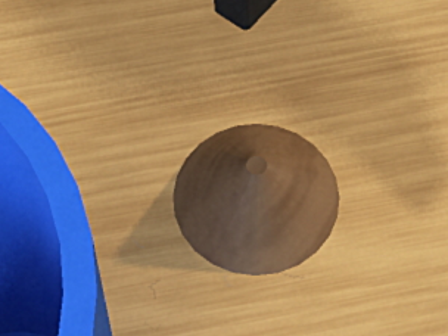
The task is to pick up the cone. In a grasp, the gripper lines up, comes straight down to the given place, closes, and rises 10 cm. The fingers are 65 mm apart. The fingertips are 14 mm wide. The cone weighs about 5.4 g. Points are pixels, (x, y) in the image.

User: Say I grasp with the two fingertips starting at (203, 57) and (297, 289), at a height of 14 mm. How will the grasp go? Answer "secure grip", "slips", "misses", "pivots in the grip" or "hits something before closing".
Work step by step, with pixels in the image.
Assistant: Way in: clear.
The fingers overlap it by 4 mm from their tips.
They meet a corner or a slope.
That's too steep for friction to hold.
Answer: slips
